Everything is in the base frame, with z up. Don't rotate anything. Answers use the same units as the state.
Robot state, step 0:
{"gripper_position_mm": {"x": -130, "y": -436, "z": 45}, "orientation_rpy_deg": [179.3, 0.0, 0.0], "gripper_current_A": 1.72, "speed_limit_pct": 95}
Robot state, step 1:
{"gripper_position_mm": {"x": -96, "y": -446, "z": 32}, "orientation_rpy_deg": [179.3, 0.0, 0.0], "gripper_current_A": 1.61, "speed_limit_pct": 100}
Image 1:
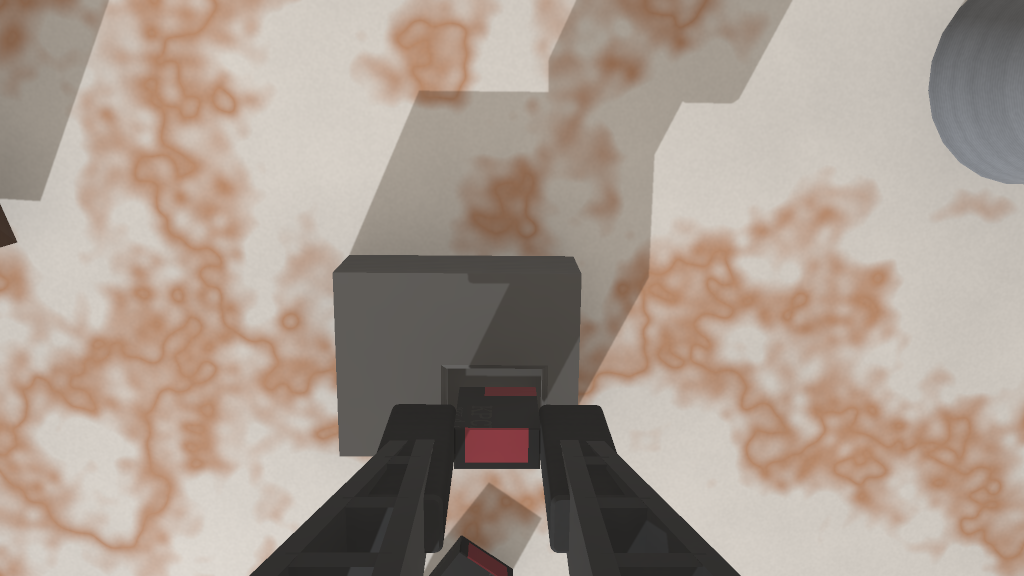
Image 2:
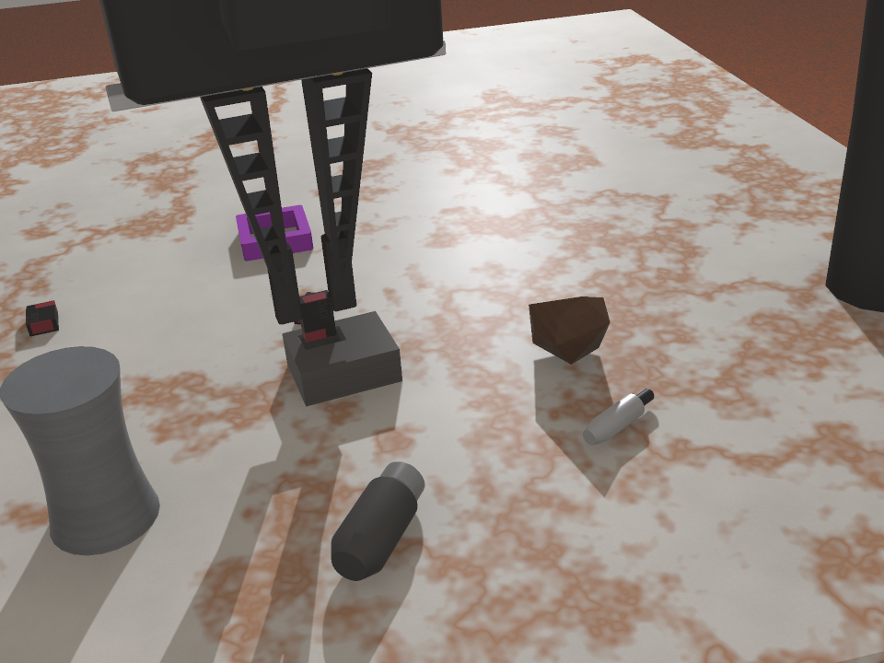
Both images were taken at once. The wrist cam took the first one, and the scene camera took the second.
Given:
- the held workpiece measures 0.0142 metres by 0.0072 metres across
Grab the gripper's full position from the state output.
{"x": -96, "y": -446, "z": 32}
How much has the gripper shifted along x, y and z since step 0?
{"x": 34, "y": -10, "z": -13}
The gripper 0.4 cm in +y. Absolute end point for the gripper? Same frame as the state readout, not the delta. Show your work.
Now at {"x": -96, "y": -446, "z": 32}
Move by {"x": 0, "y": 4, "z": 0}
x: -96 + 0 = -96
y: -446 + 4 = -442
z: 32 + 0 = 32
=> {"x": -96, "y": -442, "z": 32}
